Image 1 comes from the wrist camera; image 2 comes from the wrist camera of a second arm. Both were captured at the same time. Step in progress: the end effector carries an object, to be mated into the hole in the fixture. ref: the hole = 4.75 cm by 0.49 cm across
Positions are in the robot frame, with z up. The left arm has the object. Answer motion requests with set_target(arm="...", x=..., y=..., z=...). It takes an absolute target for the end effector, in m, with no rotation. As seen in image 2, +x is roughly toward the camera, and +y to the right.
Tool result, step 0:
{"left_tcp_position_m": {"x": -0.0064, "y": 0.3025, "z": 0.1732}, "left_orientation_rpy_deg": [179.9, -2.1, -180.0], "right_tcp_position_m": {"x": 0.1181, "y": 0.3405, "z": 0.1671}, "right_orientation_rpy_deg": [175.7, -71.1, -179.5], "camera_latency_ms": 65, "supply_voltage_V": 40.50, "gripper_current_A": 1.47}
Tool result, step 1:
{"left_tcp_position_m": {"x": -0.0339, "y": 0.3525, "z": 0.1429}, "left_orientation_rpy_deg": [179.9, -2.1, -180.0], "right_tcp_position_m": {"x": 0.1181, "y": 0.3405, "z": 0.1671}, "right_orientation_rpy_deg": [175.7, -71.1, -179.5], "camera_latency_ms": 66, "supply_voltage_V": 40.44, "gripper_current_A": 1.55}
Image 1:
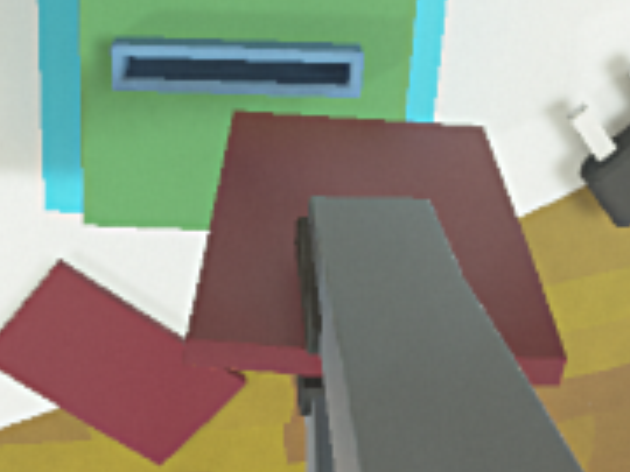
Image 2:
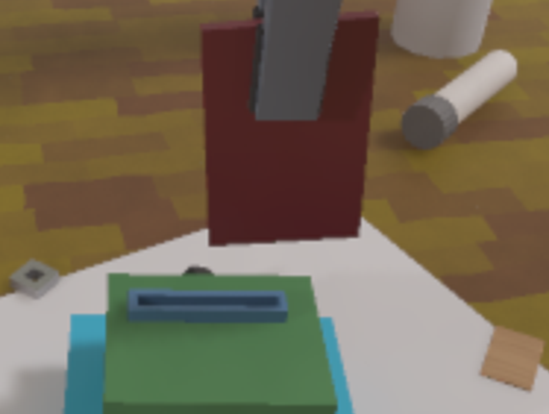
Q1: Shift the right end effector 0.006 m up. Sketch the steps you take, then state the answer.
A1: Now at {"x": 0.1181, "y": 0.3405, "z": 0.1671}
Move by {"x": 0.0000, "y": 0.0000, "z": 0.0060}
x: 0.1181 + 0.0000 = 0.1181
y: 0.3405 + 0.0000 = 0.3405
z: 0.1671 + 0.0060 = 0.1731
=> set_target(arm="right", x=0.1181, y=0.3405, z=0.1731)
